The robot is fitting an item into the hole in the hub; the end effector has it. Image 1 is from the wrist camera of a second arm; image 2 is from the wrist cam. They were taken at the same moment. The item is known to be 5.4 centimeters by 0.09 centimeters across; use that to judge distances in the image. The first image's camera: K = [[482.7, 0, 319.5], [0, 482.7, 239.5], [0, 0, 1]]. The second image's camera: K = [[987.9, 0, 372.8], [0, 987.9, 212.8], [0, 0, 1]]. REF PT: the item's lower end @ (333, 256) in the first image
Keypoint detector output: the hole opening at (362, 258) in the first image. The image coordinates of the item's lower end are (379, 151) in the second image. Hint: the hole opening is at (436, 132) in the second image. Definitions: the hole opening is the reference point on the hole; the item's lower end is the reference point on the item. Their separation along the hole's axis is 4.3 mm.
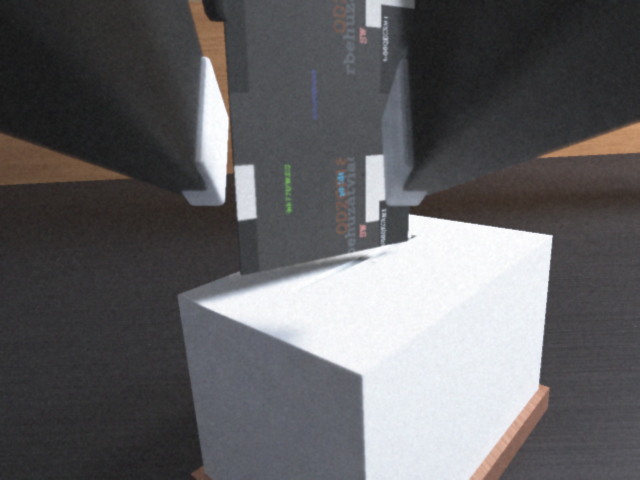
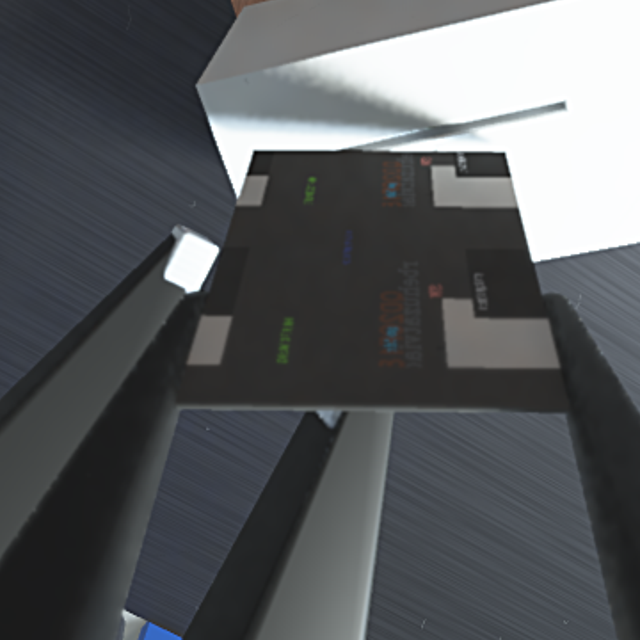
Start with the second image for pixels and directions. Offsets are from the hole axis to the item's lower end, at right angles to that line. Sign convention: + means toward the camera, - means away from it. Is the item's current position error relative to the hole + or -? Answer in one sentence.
The error is -.

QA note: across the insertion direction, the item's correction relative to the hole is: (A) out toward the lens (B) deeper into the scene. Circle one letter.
A

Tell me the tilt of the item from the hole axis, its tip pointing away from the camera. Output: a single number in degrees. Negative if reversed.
2

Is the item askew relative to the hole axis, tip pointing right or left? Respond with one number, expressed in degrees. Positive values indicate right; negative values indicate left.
-3

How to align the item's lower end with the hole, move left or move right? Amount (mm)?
11.9 mm right

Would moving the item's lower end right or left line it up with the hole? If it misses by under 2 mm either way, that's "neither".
Right
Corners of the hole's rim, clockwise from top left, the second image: (315, 154), (562, 101), (564, 110), (317, 162)
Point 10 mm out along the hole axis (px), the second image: (436, 152)

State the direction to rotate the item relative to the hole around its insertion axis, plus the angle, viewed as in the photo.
counterclockwise, 15°

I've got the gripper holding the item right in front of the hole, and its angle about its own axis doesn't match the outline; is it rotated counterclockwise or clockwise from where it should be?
It's rotated 15° clockwise from where it should be.
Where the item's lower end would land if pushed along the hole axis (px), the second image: (380, 142)
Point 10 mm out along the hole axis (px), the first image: (361, 225)
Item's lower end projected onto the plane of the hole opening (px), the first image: (333, 271)
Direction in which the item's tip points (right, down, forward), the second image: [0.02, -0.47, 0.88]
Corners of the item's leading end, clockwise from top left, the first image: (245, 273), (402, 241), (405, 242), (246, 274)
